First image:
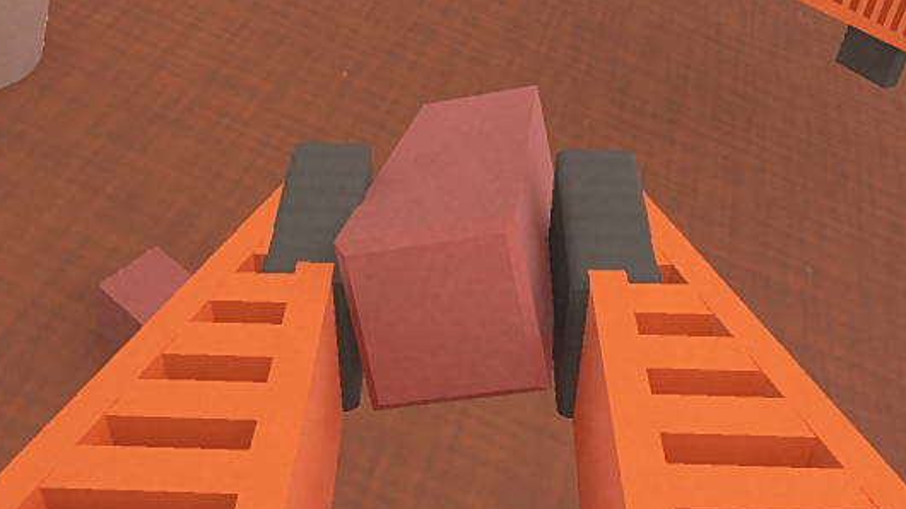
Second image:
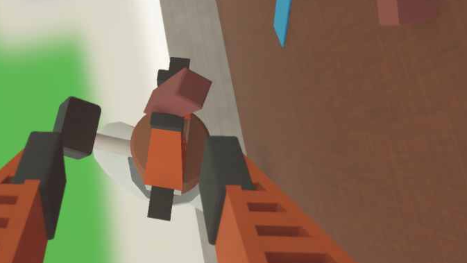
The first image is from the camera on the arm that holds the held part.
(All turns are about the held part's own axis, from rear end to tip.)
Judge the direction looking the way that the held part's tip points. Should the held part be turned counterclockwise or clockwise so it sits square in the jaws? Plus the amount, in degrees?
13° clockwise

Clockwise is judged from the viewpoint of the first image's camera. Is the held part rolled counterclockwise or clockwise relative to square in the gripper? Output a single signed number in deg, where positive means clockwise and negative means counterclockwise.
-13

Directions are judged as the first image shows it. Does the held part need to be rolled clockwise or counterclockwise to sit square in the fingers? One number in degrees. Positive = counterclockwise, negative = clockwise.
-13
